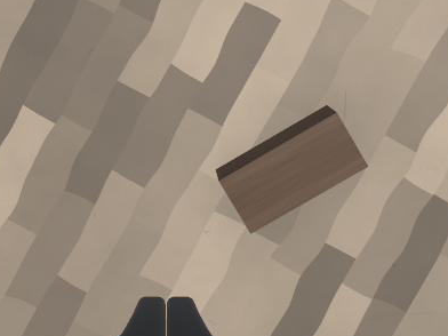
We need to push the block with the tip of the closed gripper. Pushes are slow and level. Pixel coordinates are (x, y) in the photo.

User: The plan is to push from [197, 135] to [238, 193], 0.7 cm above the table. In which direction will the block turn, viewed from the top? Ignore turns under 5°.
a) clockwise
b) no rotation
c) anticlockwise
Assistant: c
